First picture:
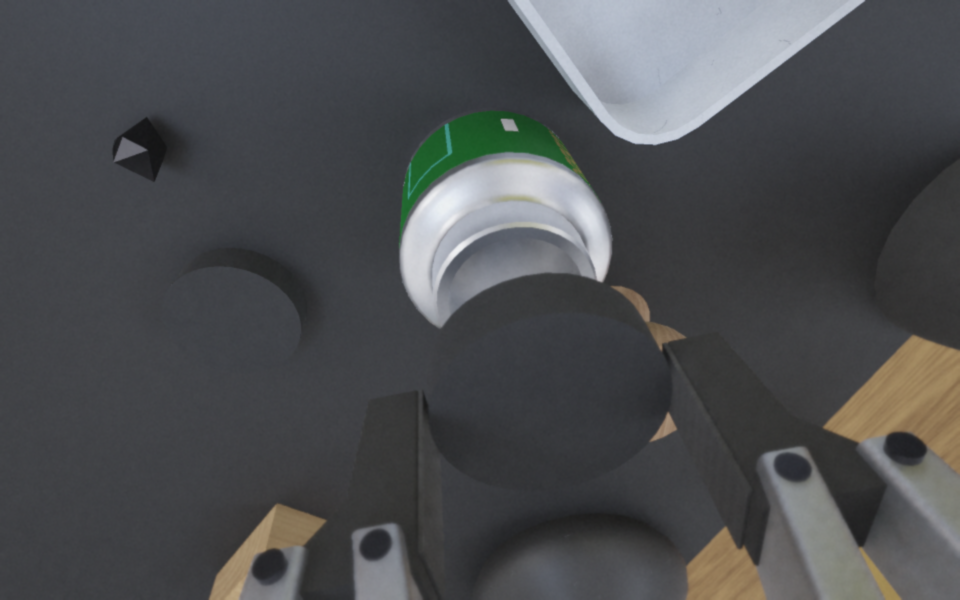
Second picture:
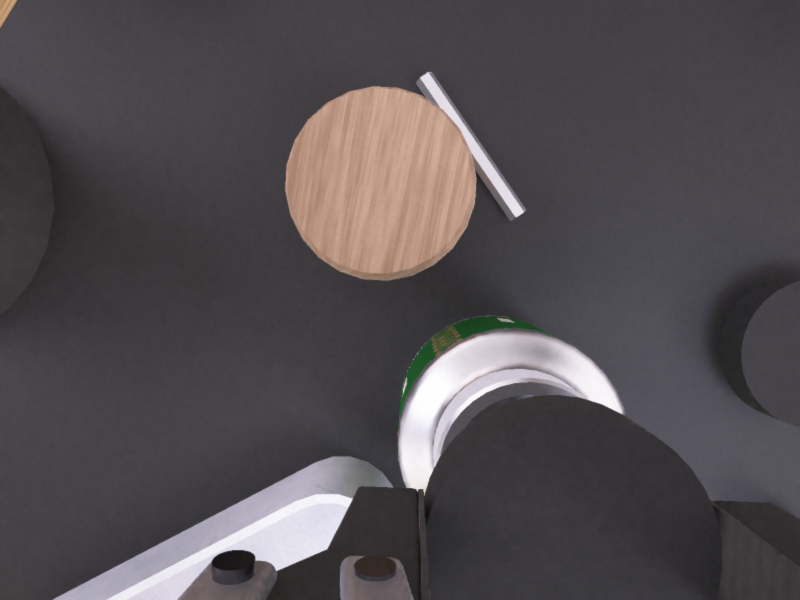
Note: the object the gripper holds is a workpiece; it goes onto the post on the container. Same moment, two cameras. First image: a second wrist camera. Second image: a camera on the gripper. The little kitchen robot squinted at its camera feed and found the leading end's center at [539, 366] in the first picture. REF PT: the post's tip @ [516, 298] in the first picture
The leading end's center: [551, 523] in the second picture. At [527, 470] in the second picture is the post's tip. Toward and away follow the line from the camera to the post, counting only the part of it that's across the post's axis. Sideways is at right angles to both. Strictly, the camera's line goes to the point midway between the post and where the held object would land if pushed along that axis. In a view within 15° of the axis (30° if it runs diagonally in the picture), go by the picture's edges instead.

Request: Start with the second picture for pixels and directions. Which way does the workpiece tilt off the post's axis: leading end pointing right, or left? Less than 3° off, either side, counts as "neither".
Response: neither
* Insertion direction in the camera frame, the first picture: [-0.09, -0.55, 0.83]

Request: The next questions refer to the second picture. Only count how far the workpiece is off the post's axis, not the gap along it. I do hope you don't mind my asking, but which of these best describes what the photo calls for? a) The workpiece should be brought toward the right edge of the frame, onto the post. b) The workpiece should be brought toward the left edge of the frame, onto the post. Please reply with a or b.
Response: a

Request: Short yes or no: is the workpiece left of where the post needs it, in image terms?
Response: Yes
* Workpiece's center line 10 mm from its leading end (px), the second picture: [566, 551]
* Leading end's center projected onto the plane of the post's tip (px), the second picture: [523, 472]
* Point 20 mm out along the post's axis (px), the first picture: [529, 350]
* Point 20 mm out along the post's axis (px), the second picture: [549, 507]
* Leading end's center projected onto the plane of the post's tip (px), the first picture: [520, 296]
